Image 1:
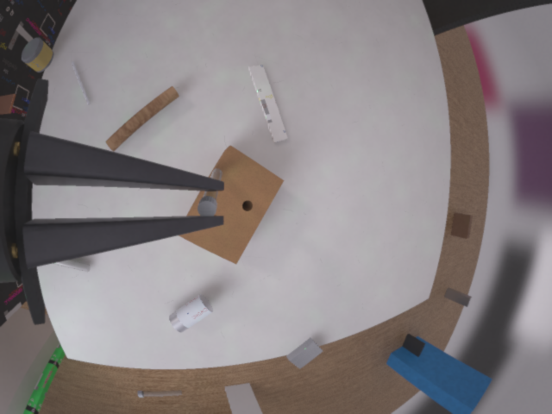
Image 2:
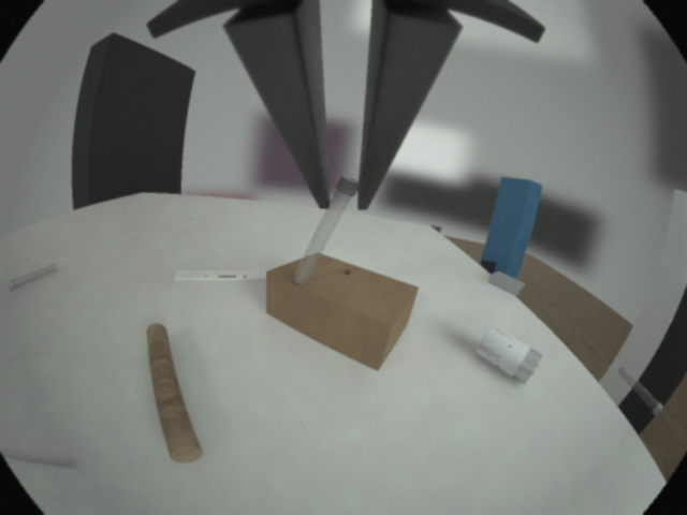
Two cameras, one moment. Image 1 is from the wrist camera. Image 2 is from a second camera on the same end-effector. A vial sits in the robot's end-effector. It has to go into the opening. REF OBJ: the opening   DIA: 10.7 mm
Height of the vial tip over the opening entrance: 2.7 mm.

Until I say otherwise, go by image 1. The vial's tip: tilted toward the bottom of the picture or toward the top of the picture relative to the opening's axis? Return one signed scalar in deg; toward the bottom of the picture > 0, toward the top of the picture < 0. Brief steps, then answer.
Tip at [217, 173]
50 mm back along its center line: [211, 193]
If it were straight, that would be at [224, 170]
The difference has a component of 22.3 px toward the bottom of the picture
At about 1.43 px/mm, that's 22.3 / 1.43 = 15.6 mm
Its rear end leans asin(15.6 / 50) = 18° that way, so its tip points toward the top of the picture
=> -18
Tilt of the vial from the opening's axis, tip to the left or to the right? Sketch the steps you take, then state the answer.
Tip at [217, 173]
50 mm back along its center line: [211, 193]
If it were straight, that would be at [224, 170]
The difference has a component of 13.4 px to the left
At about 1.41 px/mm, that's 13.4 / 1.41 = 9.5 mm
Its rear end leans asin(9.5 / 50) = 11° that way, so its tip points to the right
=> right
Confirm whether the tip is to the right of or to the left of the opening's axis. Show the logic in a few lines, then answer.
Tip at [217, 173], opening at [247, 205]
Gap along the axis ≈ 2.7 mm
Pushed straight in, it lands at [217, 173]
Its miss has a component of 30.1 px to the left
Scale that way ≈ 1.04 px/mm
Offset = 30.1 / 1.04 = 28.9 mm
=> left
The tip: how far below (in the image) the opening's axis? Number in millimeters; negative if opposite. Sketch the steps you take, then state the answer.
Tip at [217, 173], opening at [247, 205]
Gap along the axis ≈ 2.7 mm
Pushed straight in, it lands at [217, 173]
Its miss has a component of 33.7 px toward the top of the picture
Scale that way ≈ 1.06 px/mm
Offset = 33.7 / 1.06 = 31.8 mm
=> -31.8
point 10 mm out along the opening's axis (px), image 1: [250, 207]
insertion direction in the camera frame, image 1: [-0.37, -0.12, 0.92]
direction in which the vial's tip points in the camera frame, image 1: [-0.16, -0.43, 0.89]
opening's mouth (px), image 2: [344, 272]
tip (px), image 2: [299, 280]
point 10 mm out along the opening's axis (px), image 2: [346, 260]
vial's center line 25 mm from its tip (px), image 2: [314, 251]
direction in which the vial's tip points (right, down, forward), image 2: [-0.45, 0.76, 0.47]
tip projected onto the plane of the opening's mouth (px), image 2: [299, 283]
